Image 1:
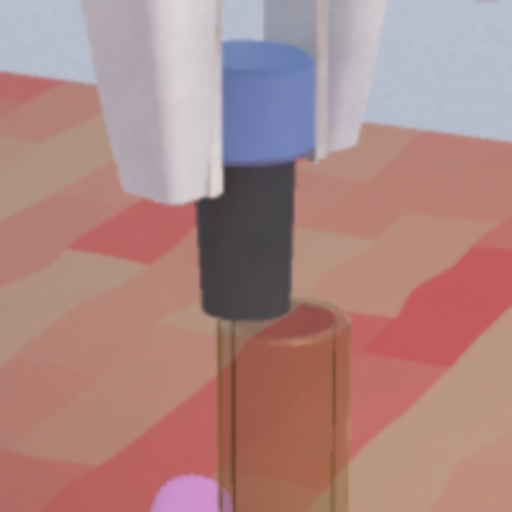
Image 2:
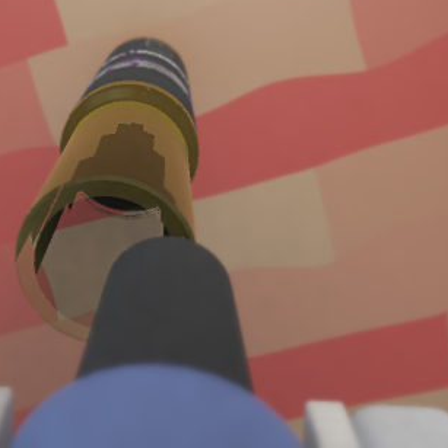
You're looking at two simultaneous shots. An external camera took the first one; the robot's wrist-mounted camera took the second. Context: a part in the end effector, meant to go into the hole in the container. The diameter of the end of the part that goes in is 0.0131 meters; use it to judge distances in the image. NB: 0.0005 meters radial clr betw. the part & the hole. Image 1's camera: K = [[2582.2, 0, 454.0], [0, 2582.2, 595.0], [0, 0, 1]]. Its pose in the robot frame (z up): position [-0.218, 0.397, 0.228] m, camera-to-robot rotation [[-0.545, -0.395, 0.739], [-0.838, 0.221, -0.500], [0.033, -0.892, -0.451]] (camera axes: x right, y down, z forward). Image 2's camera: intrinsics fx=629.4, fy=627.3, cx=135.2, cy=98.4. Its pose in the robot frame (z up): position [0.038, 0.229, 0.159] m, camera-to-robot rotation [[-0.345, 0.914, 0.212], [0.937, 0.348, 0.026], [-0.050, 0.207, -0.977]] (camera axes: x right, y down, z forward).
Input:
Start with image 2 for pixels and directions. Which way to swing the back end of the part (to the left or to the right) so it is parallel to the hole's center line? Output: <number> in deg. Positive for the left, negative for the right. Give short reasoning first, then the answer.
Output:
Leading end at (168, 294)
10 mm back along its center line: (164, 364)
If it were straight, that would be at (168, 360)
The difference has a component of 3.1 px to the left
At about 12.98 px/mm, that's 3.1 / 12.98 = 0.2 mm
Its back end leans asin(0.2 / 10) = 1° that way, so its leading end points to the right
So: -1
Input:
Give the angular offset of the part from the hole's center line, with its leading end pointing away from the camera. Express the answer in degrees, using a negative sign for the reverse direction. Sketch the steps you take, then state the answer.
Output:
Leading end at (168, 294)
10 mm back along its center line: (164, 364)
If it were straight, that would be at (168, 360)
The difference has a component of 4.3 px further from the camera
At about 11.49 px/mm, that's 4.3 / 11.49 = 0.4 mm
Its back end leans asin(0.4 / 10) = 2° that way, so its leading end points nearer to the camera
So: -2
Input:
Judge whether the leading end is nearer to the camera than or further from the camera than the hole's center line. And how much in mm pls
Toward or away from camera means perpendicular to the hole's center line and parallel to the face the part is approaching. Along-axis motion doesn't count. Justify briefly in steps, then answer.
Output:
Image 2: leading end at (168, 294), hole at (105, 264)
Image 1: leading end at (246, 307), hole at (283, 318)
Let g be the gap along the axis, d the offset away from image 2's camera, and s the offset to the right in image 2
s ≈ 6.2 mm
In image 2 it looks 1.5 mm out along the axis: 0.46 g + 0.88 d - 0.09 s = 1.5
In image 1 it looks 1.4 mm out along the axis: 0.93 g + 0.25 d - 0.25 s = 1.4
Solving: g = 3.0 mm, d = 0.8 mm
So: 0.8 mm further
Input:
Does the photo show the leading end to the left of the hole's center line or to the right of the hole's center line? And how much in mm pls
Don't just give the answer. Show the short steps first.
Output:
Leading end at (168, 294), hole at (105, 264)
Gap along the axis ≈ 2.9 mm
Pushed straight in, it lands at (168, 279)
Its miss has a component of 63.9 px to the right
Scale that way ≈ 10.29 px/mm
Offset = 63.9 / 10.29 = 6.2 mm
So: 6.2 mm right
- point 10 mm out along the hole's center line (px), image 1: (284, 247)
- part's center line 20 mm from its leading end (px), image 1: (244, 160)
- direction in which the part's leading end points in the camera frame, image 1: [-0.02, 0.91, 0.41]
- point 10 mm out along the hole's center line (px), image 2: (93, 321)
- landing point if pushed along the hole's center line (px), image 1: (246, 328)
